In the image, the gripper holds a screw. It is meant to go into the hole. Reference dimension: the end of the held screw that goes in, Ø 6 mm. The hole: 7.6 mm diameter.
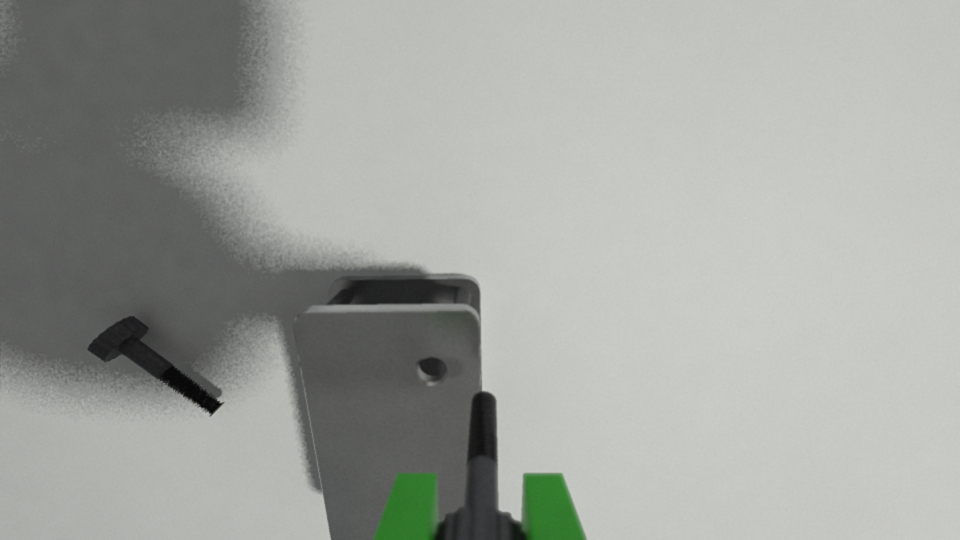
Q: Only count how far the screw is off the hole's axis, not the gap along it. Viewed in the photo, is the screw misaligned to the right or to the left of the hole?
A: Right
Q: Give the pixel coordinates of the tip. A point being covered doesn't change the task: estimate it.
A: (483, 401)
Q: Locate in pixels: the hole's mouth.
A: (430, 371)
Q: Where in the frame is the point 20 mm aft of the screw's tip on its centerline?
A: (482, 467)
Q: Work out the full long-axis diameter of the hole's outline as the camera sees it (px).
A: 28 px
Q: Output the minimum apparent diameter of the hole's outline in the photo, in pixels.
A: 24 px
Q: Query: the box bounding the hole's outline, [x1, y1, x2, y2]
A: [416, 359, 444, 383]
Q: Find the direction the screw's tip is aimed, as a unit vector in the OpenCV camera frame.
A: [0.03, -0.30, 0.95]
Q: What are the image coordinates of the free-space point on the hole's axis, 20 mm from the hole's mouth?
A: (419, 422)
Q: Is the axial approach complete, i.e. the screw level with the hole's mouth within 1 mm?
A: no
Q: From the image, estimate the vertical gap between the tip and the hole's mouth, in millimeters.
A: 12.2 mm
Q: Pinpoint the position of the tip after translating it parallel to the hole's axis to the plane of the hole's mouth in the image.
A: (483, 372)
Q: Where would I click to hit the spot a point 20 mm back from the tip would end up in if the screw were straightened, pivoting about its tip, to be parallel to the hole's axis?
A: (484, 467)
